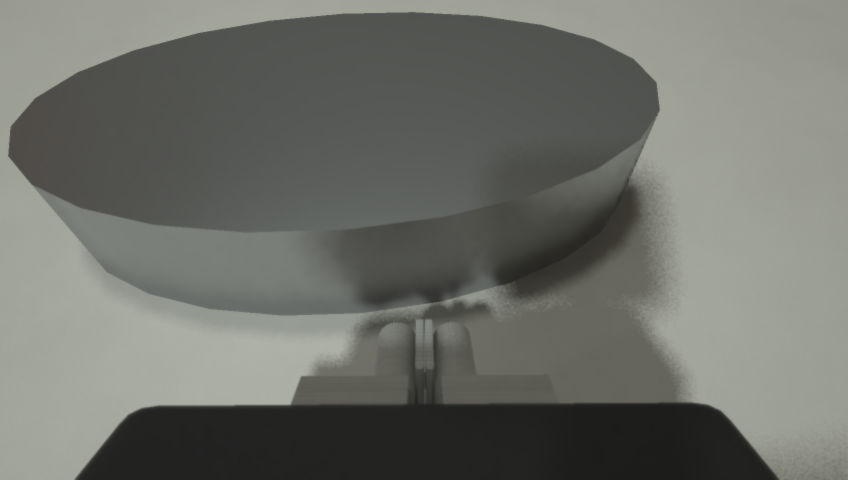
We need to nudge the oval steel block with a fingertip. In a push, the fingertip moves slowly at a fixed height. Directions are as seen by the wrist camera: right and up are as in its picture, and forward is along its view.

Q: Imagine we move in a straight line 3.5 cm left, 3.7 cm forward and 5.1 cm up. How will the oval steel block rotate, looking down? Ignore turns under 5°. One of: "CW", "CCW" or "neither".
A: CW

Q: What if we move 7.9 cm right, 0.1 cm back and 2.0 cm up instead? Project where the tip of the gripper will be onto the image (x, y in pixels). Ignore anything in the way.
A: [786, 272]
